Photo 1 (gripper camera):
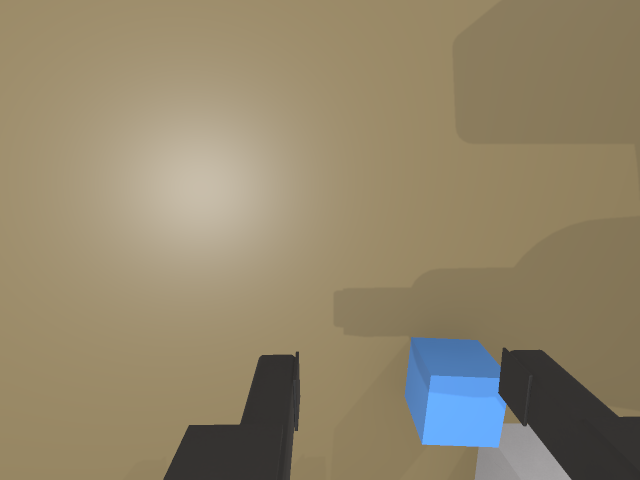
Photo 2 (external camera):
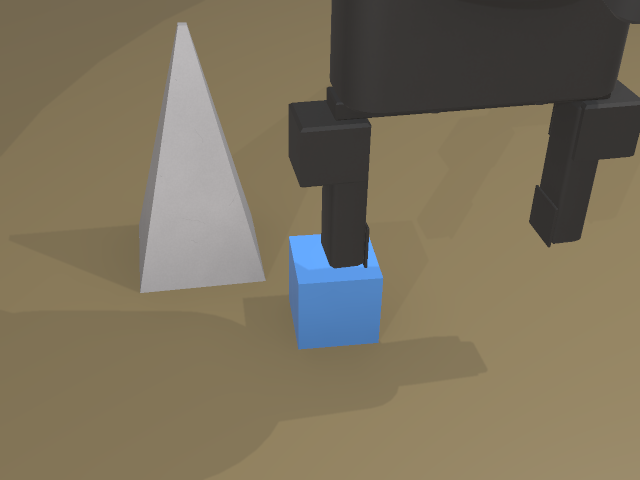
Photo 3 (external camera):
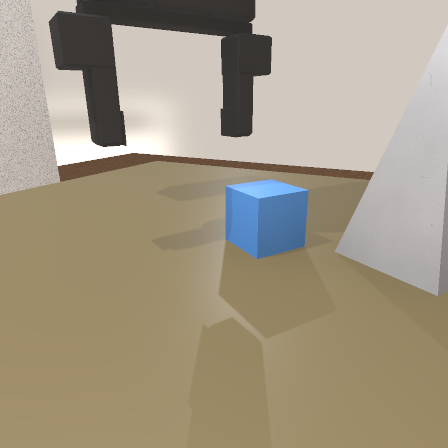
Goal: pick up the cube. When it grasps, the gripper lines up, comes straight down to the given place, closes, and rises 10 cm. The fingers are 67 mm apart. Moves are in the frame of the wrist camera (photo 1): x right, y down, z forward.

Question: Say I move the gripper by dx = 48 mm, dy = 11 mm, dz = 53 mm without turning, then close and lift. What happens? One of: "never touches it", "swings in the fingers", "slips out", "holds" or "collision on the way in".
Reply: holds
